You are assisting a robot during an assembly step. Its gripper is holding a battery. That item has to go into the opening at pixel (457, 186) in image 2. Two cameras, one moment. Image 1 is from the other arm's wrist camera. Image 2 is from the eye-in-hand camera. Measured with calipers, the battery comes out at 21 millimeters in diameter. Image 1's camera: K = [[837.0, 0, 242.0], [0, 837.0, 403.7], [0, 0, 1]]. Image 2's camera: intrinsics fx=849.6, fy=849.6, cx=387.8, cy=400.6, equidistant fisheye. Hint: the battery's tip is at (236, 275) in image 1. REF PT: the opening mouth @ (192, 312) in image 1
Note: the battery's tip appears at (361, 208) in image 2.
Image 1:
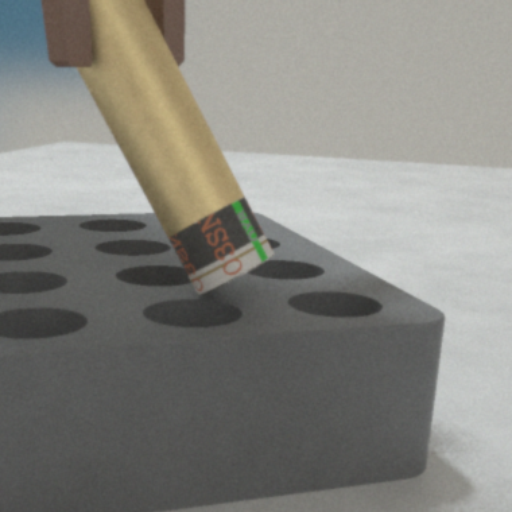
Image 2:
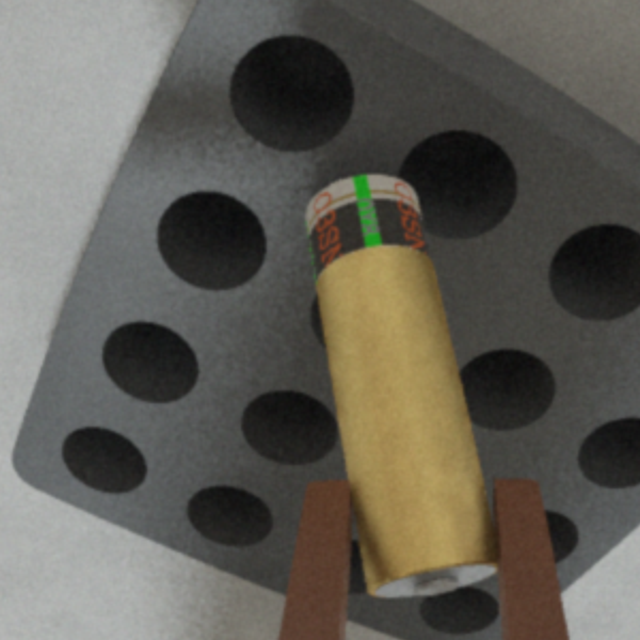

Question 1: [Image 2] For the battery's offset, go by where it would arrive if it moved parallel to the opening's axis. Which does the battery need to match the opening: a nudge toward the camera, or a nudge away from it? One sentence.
It needs a nudge toward the camera.
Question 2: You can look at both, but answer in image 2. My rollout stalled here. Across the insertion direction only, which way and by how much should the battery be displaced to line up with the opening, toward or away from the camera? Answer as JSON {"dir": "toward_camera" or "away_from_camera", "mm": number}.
{"dir": "toward_camera", "mm": 3}
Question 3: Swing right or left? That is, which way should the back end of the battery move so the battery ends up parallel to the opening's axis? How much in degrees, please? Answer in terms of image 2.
13° left
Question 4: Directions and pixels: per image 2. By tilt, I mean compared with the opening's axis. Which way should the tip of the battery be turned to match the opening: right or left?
Right
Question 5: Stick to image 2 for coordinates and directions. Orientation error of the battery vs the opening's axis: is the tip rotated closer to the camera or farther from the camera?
closer
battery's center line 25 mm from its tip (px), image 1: (187, 182)
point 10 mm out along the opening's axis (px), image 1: (193, 269)
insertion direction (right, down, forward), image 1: [-0.03, 0.92, 0.38]
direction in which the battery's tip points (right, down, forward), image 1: [0.47, 0.86, 0.19]
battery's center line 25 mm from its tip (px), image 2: (384, 325)
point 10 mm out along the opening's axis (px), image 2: (459, 208)
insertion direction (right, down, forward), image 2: [0.04, -0.62, 0.78]
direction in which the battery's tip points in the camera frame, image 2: [-0.18, -0.91, 0.38]
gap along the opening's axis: 5 mm
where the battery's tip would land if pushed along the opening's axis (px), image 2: (363, 196)
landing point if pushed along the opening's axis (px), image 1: (236, 296)
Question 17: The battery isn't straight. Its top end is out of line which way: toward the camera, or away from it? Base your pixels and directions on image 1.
away
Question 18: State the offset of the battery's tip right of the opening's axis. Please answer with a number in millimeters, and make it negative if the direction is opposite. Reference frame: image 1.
+10
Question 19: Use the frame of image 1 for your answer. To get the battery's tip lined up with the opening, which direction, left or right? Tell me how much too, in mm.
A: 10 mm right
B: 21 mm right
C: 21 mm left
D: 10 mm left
D
